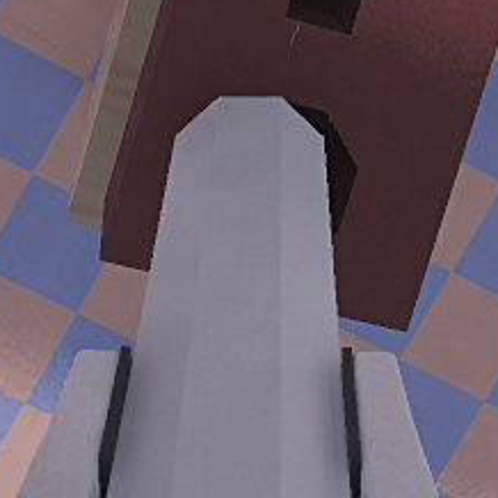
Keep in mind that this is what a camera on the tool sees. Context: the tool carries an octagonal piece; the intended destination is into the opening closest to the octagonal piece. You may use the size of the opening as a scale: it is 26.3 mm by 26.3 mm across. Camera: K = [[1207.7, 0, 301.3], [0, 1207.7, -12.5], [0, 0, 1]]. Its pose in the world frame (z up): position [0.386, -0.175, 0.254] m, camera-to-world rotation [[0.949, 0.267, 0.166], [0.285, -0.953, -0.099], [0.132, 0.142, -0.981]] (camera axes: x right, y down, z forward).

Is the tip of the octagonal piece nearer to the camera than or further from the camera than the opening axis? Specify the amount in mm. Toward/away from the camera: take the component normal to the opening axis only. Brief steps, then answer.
Tip at [249, 164], opening at [271, 180]
Gap along the axis ≈ 4.5 mm
Pushed straight in, it lands at [247, 156]
Its miss has a component of 31.0 px nearer to the camera
Scale that way ≈ 6.0 px/mm
Offset = 31.0 / 6.0 = 5.2 mm
=> nearer, 5.2 mm

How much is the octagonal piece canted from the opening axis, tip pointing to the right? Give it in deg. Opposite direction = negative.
+9

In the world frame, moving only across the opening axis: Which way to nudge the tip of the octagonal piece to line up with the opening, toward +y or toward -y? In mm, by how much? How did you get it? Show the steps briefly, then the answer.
Move to the right ≈ 2.4 mm, along [0.83, 0.56, 0.00]
Move further from the camera ≈ 5.2 mm, along [0.56, -0.83, 0.00]
y: 2.4 × 0.56 + 5.2 × -0.83 = -3.0 mm
=> -y, 3.0 mm

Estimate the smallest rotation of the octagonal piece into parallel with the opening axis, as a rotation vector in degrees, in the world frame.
[-12, 3, 0]

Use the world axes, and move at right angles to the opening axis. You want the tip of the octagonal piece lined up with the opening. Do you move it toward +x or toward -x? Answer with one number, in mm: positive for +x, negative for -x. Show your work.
Move to the right ≈ 2.4 mm, along [0.83, 0.56, 0.00]
Move further from the camera ≈ 5.2 mm, along [0.56, -0.83, 0.00]
x: 2.4 × 0.83 + 5.2 × 0.56 = 4.9 mm
=> +4.9

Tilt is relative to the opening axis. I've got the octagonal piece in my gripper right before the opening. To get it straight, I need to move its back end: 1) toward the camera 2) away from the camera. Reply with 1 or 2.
1

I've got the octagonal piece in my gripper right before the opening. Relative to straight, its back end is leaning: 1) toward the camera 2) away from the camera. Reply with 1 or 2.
2

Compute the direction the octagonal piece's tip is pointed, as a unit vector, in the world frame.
[0.06, 0.21, -0.98]

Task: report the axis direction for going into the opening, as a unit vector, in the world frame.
[0.00, 0.00, -1.00]
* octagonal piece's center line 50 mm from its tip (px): [238, 360]
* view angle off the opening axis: 18 degrees
